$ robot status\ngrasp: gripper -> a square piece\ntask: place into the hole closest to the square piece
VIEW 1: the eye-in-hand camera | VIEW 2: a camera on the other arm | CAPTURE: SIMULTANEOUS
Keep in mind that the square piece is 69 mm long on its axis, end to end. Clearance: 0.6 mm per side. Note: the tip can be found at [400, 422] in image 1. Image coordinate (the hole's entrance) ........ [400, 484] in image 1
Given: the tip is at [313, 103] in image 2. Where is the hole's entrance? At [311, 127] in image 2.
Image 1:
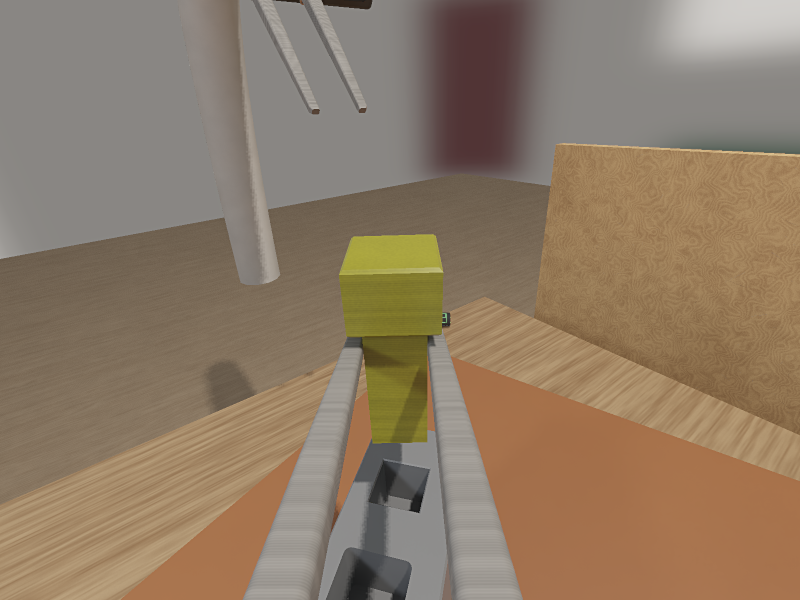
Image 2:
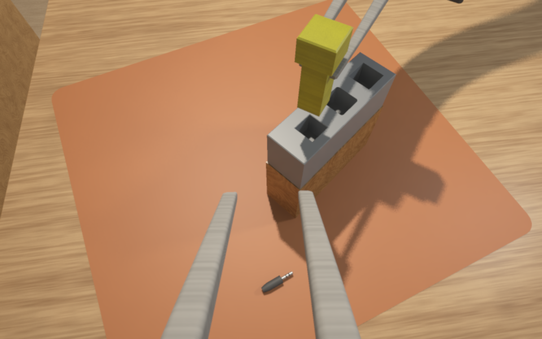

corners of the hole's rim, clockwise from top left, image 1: [383, 459], [429, 468], [419, 512], [368, 501]
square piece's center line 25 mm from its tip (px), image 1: [397, 369]
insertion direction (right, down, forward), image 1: [0.05, 0.89, 0.45]
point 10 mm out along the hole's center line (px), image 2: [312, 121]
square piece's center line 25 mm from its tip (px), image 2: [317, 81]
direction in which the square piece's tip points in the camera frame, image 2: [-0.01, 0.50, 0.87]
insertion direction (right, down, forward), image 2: [0.00, 0.46, 0.89]
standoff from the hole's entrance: 34 mm
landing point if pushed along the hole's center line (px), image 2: [309, 127]
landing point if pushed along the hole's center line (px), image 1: [403, 482]
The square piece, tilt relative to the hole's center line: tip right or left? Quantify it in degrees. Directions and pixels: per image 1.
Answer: 1 deg left
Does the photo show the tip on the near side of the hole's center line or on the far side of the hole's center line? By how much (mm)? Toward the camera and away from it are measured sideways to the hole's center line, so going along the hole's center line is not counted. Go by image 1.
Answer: 0 mm
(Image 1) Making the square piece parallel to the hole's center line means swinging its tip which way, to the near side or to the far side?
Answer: near side
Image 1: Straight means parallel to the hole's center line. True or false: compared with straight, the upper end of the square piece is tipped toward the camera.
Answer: True
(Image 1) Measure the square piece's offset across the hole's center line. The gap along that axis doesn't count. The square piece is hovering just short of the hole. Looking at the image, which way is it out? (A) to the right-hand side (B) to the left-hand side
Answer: A
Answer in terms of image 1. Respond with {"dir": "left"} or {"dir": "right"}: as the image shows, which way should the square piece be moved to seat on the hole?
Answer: {"dir": "left"}
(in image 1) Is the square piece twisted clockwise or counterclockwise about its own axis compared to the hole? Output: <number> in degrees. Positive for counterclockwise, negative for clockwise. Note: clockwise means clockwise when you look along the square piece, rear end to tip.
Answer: 14
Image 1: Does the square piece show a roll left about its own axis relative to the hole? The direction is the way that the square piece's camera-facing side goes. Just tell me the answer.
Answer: no
